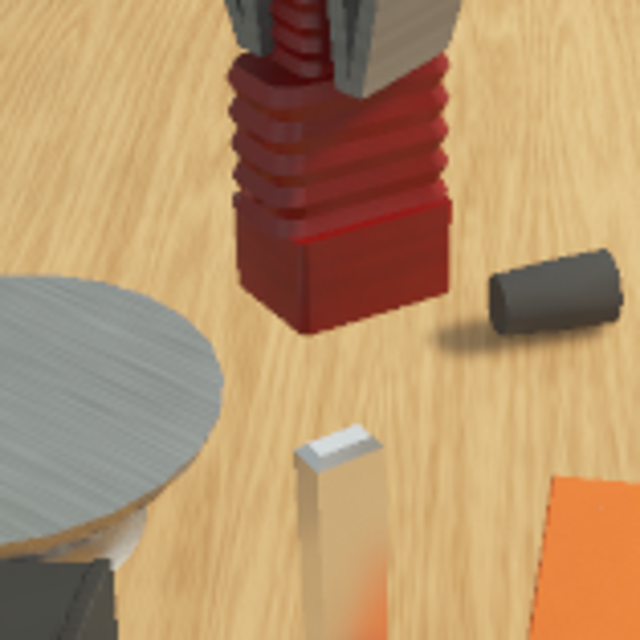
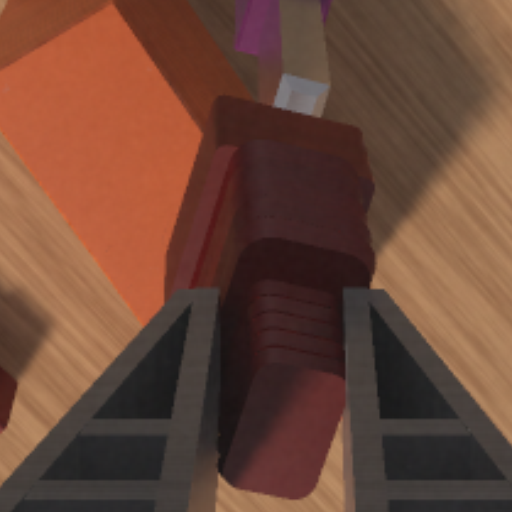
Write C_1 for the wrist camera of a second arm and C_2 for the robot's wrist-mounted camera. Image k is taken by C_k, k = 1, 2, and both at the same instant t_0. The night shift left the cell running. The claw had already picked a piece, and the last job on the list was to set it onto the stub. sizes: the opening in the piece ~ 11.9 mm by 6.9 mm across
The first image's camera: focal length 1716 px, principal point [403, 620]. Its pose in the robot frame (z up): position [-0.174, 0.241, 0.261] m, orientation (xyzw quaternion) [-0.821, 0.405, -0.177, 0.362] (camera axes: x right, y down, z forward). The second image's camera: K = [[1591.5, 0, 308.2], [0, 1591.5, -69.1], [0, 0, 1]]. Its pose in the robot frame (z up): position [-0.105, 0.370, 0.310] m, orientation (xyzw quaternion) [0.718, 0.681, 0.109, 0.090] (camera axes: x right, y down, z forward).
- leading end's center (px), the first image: [343, 288]
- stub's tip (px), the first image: [339, 440]
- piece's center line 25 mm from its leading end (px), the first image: [339, 103]
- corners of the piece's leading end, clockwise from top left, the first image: [234, 283], [380, 241], [454, 293], [303, 340]
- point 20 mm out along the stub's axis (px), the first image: [335, 321]
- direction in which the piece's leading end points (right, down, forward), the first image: [0.00, 0.78, 0.62]
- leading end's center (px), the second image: [263, 196]
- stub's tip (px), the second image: [295, 122]
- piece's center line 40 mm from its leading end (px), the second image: [283, 406]
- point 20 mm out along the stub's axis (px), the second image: [299, 187]
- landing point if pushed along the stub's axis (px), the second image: [261, 102]
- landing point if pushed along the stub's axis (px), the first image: [348, 461]
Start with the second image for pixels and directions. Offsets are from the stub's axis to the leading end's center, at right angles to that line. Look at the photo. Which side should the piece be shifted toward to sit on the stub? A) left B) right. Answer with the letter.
B
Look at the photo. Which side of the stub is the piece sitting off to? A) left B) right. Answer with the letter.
A
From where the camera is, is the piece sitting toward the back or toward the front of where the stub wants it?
front
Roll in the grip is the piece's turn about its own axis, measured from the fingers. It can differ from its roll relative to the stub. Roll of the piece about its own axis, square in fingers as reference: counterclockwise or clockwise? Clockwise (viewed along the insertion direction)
clockwise
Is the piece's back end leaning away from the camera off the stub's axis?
yes
